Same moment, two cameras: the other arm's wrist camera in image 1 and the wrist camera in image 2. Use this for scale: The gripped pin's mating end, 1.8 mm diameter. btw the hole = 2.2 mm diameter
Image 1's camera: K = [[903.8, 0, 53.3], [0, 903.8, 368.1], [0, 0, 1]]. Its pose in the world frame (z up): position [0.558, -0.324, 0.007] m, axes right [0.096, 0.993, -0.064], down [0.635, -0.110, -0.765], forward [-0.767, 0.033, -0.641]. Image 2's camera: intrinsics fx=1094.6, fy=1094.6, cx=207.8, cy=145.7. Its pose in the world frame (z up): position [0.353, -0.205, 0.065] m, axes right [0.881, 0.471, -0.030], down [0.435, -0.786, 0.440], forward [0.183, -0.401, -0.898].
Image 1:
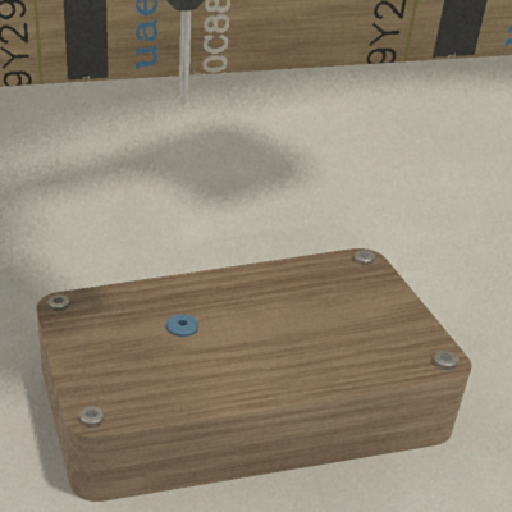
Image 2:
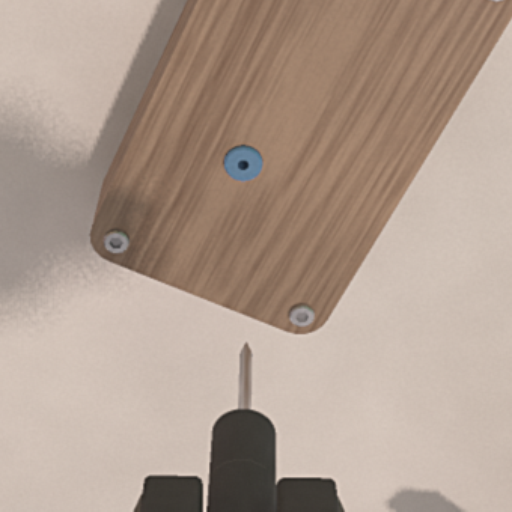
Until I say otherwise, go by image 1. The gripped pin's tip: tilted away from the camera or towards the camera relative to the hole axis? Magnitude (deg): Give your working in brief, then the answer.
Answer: Tip at [183, 105]
10 mm back along its center line: [184, 51]
If it were straight, that would be at [185, 52]
The difference has a component of 0.4 px away from the camera
At about 2.1 px/mm, that's 0.4 / 2.1 = 0.2 mm
Its tail end leans asin(0.2 / 10) = 1° that way, so its tip points towards the camera
Answer: 1 degree towards
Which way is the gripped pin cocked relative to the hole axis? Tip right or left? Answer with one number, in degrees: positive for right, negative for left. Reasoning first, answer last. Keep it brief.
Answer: Tip at [183, 105]
10 mm back along its center line: [184, 51]
If it were straight, that would be at [185, 52]
The difference has a component of 0.3 px left
At about 5.6 px/mm, that's 0.3 / 5.6 = 0.1 mm
Its tail end leans asin(0.1 / 10) = 1° that way, so its tip points right
Answer: 1
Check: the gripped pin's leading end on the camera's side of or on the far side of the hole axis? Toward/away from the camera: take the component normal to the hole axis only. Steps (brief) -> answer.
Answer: Image 1: tip at [183, 105], hole at [182, 322]
Image 2: tip at [246, 342], hole at [243, 165]
Let g be the gap along the axis, d the offset away from image 1's camera, and s the offset to the right in image 1
s ≈ -1.2 mm
In image 1 it looks 40.7 mm out along the axis: 0.8 g + 0.6 d = 40.7
In image 2 it looks 25.8 mm out along the axis: 0.46 g - 0.59 d - 0.67 s = 25.8
Solving: g = 52.2 mm, d = -1.7 mm
Answer: camera's side
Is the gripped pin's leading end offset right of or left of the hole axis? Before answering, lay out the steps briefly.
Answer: Tip at [183, 105], hole at [182, 322]
Gap along the axis ≈ 52.5 mm
Pushed straight in, it lands at [176, 327]
Its miss has a component of 5.4 px left
Scale that way ≈ 4.48 px/mm
Offset = 5.4 / 4.48 = 1.2 mm
Answer: left
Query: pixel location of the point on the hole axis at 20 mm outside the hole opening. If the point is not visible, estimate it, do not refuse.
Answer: [185, 247]
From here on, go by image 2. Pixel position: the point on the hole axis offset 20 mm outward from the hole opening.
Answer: [243, 218]
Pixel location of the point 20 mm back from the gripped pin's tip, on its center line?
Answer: [243, 434]
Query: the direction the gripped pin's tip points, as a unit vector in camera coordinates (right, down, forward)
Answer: [0.05, -0.43, 0.90]
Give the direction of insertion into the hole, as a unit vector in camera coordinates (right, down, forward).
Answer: [0.03, -0.44, 0.90]
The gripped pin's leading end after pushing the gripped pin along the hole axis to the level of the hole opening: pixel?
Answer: [246, 175]
